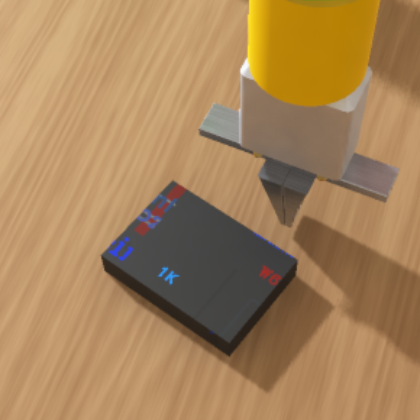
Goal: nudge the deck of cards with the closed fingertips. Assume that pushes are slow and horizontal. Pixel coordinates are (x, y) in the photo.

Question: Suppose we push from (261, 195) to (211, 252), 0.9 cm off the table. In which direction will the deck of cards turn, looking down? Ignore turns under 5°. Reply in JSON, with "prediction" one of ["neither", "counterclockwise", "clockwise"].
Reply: {"prediction": "neither"}
